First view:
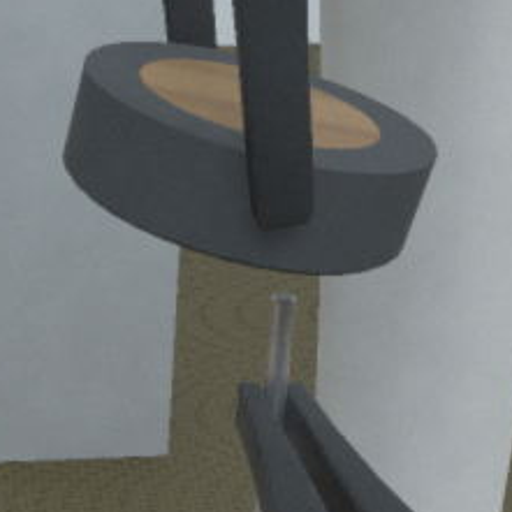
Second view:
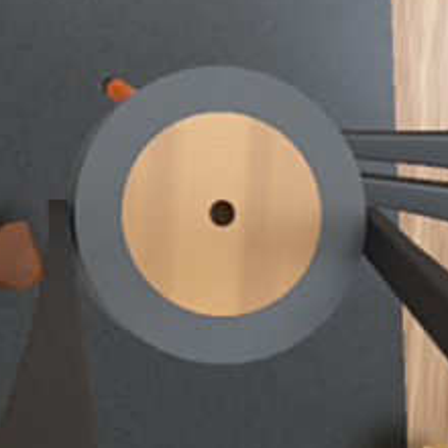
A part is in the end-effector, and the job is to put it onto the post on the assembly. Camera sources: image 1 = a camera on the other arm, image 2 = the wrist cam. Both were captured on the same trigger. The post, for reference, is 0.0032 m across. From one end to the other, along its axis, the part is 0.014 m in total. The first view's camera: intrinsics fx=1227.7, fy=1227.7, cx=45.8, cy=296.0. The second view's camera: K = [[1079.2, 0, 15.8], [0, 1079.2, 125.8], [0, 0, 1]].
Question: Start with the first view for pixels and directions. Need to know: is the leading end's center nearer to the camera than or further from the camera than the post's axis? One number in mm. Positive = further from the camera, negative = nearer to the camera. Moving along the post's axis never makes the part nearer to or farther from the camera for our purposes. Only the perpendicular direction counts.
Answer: +3.2

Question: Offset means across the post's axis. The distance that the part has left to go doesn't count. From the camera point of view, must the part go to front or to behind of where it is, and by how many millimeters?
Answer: To front, 3.2 mm

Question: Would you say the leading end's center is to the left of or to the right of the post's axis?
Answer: left

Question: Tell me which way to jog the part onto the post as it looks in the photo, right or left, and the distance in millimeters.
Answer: Right, 8.2 millimeters
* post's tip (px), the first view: [284, 296]
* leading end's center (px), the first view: [230, 197]
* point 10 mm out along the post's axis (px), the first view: [290, 228]
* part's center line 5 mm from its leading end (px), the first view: [240, 163]
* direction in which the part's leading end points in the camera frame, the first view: [-0.21, 0.88, 0.43]
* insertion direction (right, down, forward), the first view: [0.00, 0.91, 0.41]
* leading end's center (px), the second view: [200, 213]
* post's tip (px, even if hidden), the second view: [216, 161]
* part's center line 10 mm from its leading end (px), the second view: [215, 213]
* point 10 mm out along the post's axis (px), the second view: [228, 170]
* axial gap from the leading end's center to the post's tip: 12.7 mm
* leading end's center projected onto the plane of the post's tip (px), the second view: [186, 199]
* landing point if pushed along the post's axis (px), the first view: [224, 282]

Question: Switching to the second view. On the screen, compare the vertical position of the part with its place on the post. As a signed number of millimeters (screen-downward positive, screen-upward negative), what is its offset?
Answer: +7.0 mm

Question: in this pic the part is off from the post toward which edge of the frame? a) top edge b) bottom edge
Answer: b
